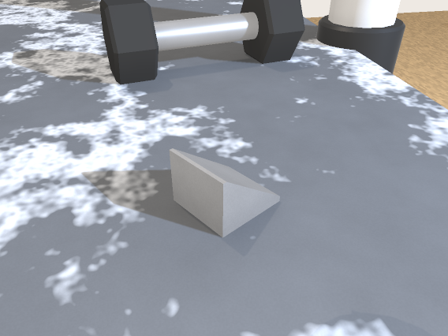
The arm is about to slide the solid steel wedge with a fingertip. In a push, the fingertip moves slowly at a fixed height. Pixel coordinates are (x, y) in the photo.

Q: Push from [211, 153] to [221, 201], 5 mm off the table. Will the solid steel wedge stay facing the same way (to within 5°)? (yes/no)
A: no
